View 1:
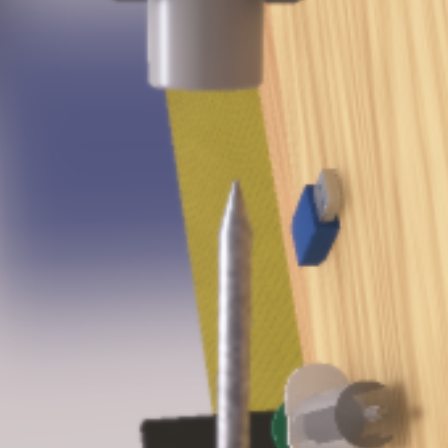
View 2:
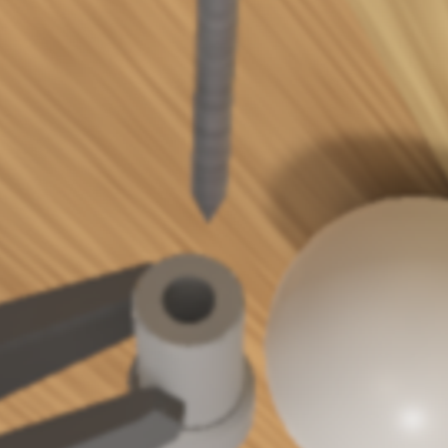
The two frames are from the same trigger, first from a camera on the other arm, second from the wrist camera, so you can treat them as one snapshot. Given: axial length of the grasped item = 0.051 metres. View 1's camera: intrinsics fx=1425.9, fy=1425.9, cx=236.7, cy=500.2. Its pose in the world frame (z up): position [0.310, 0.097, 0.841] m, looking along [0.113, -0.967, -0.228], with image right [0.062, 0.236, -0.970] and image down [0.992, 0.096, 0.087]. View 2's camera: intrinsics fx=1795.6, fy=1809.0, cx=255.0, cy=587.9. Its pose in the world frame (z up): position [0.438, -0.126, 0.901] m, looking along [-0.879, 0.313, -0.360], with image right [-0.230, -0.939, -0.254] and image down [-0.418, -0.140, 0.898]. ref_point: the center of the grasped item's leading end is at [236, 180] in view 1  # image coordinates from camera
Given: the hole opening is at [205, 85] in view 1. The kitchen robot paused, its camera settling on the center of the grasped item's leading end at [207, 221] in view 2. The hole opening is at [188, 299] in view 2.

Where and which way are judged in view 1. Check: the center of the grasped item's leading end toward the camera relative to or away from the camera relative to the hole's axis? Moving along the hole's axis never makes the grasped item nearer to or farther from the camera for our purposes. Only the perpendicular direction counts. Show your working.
View 1: tip at [236, 180], hole at [205, 85]
View 2: tip at [207, 221], hole at [188, 299]
Let g be the gap along the axis, d the offset away from view 1's camera, and s the offset to the right in view 1
s ≈ 3.4 mm
In view 1 it looks 10.0 mm out along the axis: 1.0 g - 0.08 d = 10.0
In view 2 it looks 2.2 mm across the axis (right is positive): 1.0 d + 0.06 s = 2.2
Solving: g = 10.2 mm, d = 2.0 mm
=> away

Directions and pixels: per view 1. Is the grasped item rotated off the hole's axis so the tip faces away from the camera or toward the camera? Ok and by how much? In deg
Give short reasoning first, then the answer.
Tip at [236, 180]
20 mm back along its center line: [234, 355]
If it were straight, that would be at [234, 356]
The difference has a component of 1.4 px away from the camera
At about 2.3 px/mm, that's 1.4 / 2.3 = 0.6 mm
Its tail end leans asin(0.6 / 20) = 2° that way, so its tip points toward the camera
=> toward, 2 degrees
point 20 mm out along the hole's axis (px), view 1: [205, 272]
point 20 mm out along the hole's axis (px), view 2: [185, 194]
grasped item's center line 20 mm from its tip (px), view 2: [213, 102]
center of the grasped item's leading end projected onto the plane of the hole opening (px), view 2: [208, 272]
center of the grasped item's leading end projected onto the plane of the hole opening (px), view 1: [237, 84]
